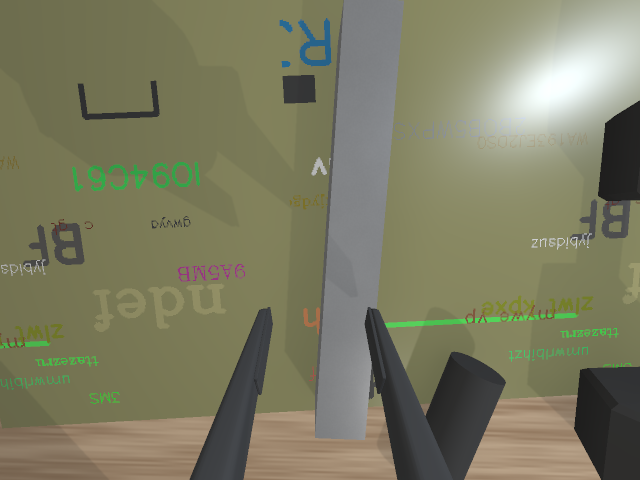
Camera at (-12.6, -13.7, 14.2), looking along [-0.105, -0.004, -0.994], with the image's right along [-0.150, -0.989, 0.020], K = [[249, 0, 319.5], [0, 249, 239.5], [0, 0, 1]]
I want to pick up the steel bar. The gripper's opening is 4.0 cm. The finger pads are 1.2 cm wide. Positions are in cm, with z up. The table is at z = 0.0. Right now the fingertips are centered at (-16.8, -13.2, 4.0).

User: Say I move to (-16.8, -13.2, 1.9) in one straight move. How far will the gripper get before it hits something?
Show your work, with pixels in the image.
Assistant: Path of the gripper's tip: (319, 315) to (318, 299)
Height above the table: 4.0 cm to 1.9 cm
After 0.9 cm, a finger hits the steel bar at (361, 315).
Answer: About 0.9 cm

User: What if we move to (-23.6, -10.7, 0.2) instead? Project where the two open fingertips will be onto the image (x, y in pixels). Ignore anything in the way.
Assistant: (259, 402) and (326, 402)

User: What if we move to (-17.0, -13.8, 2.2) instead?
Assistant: (290, 302) and (370, 302)

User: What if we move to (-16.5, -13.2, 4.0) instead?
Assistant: (270, 308) and (365, 308)

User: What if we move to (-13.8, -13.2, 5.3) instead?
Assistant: (251, 249) and (362, 250)

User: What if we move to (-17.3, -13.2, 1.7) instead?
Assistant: (280, 305) and (358, 305)

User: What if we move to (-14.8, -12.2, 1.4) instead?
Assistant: (252, 260) and (330, 260)
